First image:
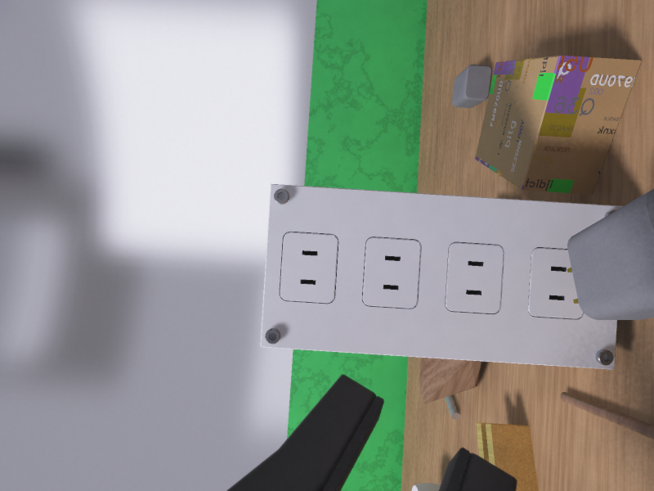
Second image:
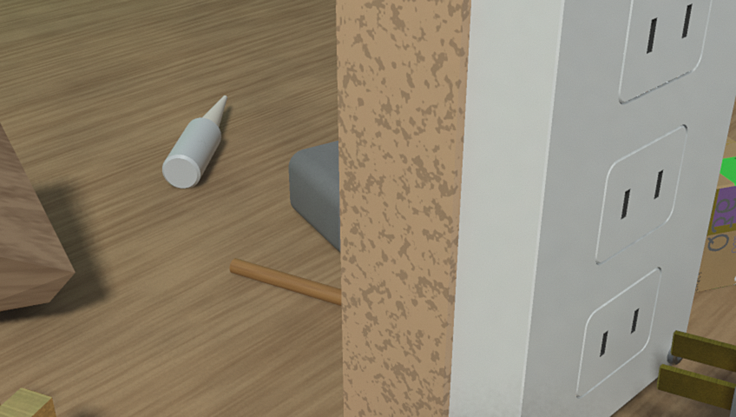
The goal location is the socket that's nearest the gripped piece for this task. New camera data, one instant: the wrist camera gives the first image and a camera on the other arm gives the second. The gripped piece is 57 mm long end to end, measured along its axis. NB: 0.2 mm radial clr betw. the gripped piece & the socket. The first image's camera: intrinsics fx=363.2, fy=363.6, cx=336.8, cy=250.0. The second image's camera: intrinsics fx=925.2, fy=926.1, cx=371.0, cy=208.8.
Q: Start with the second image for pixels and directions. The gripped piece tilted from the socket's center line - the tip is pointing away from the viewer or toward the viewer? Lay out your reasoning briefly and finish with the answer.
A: If it were straight, the gripped piece would be seen about 70° from end-on
It's seen about 83° from end-on
Its rear end leans 83 - 70 = 13° away from the viewer, so its tip points toward the viewer
=> Toward
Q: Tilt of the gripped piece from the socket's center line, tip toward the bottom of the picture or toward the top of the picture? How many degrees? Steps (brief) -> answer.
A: Tip at (665, 358)
10 mm back along its center line: (711, 371)
If it were straight, that would be at (706, 380)
The difference has a component of 10.2 px toward the top of the picture
At about 4.56 px/mm, that's 10.2 / 4.56 = 2.2 mm
Its rear end leans asin(2.2 / 10) = 13° that way, so its tip points toward the bottom of the picture
=> 13° down
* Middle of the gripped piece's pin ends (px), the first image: (577, 286)
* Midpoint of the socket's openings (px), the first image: (557, 283)
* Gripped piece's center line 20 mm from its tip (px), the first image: (612, 273)
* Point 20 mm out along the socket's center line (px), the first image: (589, 288)
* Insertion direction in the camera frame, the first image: [0.00, 0.00, 1.00]
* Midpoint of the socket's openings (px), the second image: (619, 332)
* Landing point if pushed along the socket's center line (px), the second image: (619, 334)
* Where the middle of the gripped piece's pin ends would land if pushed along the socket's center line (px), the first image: (559, 283)
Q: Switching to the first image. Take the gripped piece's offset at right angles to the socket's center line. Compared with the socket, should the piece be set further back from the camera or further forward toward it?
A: Further forward
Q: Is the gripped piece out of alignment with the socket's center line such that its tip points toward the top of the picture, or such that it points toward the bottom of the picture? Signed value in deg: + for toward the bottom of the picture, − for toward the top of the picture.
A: +18
